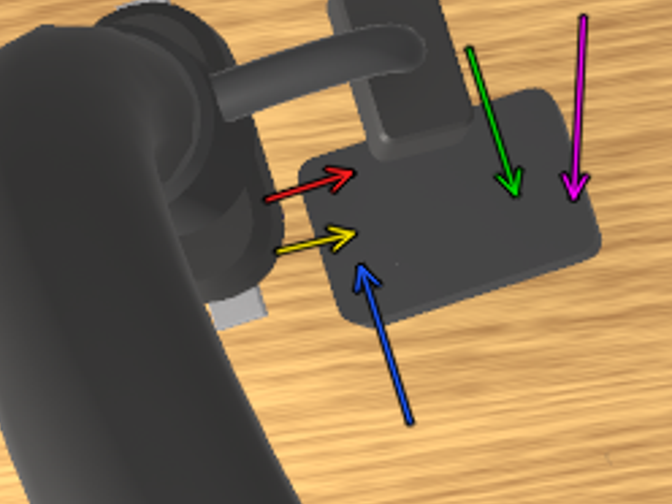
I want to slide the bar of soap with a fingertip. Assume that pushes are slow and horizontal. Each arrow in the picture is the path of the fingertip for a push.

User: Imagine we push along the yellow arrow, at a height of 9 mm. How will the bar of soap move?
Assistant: It slides along with almost no turn.
